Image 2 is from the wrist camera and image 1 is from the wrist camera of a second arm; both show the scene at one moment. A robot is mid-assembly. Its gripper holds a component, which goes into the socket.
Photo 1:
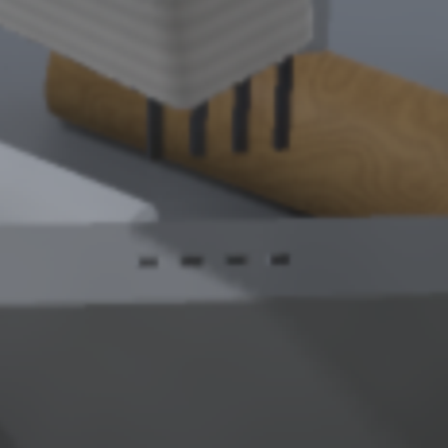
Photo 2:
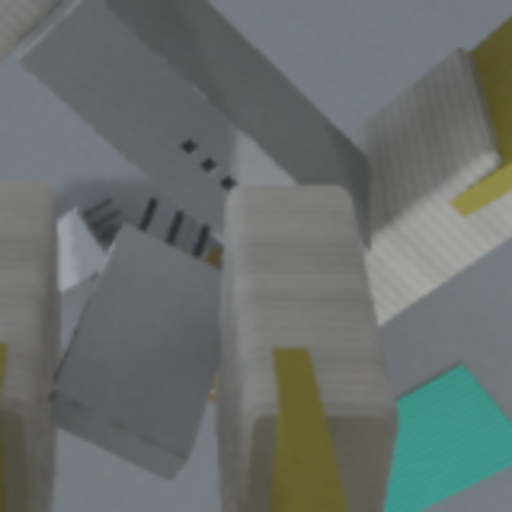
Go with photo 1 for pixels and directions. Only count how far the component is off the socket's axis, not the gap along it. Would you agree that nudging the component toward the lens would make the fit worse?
No
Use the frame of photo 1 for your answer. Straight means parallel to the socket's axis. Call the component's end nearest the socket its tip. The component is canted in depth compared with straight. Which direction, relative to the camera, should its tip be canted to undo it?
Away from the camera
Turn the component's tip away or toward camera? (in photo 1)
away
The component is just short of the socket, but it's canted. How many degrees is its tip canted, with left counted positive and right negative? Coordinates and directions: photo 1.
+3°
